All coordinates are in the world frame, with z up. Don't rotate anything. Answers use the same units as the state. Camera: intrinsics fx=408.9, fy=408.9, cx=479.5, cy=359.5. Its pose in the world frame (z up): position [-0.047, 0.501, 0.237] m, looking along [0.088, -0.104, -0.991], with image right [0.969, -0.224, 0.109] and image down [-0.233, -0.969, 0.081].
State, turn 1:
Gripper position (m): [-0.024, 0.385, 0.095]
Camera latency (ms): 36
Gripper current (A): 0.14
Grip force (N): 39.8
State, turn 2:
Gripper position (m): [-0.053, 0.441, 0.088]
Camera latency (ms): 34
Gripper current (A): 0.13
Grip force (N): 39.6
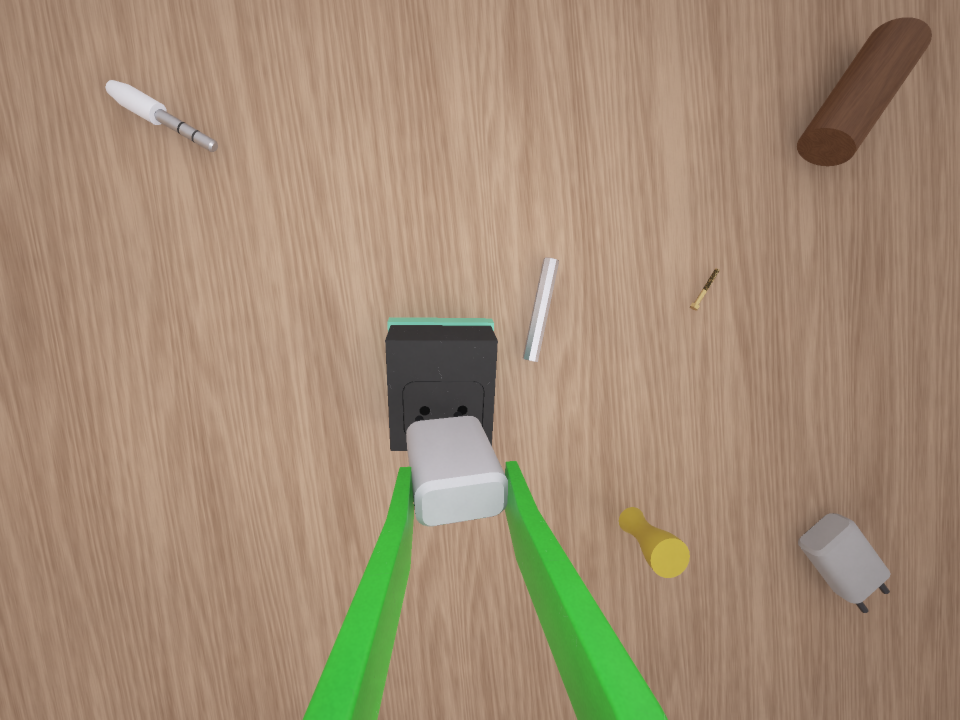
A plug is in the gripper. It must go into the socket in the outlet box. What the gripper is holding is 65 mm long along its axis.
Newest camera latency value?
34 ms
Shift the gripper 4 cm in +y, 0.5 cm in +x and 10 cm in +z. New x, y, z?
[-0.048, 0.481, 0.188]
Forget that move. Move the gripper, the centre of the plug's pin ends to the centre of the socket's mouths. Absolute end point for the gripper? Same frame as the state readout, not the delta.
[-0.050, 0.443, 0.083]
